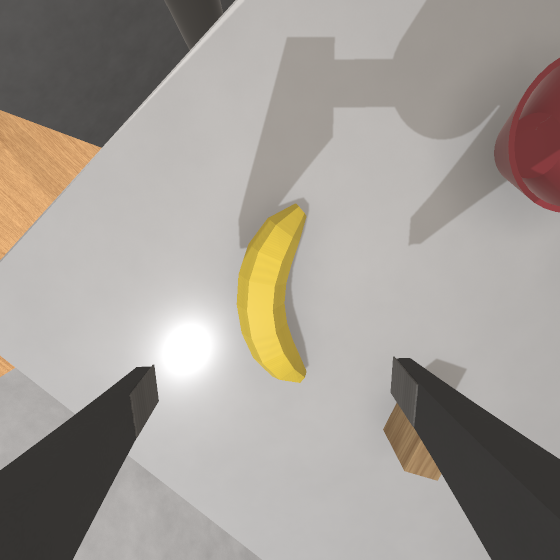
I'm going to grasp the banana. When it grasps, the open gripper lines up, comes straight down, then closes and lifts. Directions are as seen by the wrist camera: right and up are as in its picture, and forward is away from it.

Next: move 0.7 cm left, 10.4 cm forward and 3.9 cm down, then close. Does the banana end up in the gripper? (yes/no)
no
